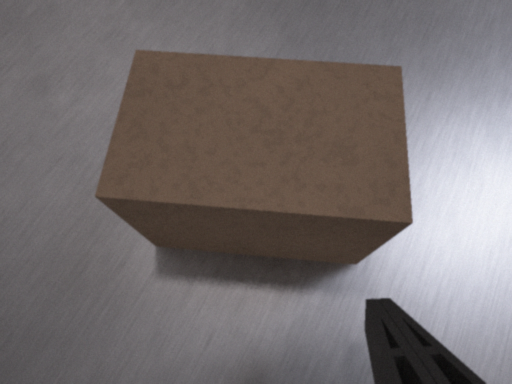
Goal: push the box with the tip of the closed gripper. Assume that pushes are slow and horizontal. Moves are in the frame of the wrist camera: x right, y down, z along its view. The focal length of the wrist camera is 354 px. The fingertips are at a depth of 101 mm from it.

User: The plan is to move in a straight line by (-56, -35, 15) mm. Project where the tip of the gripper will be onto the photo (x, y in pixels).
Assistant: (192, 190)

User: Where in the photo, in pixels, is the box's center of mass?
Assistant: (259, 170)

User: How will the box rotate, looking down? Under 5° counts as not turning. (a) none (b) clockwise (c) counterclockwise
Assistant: b
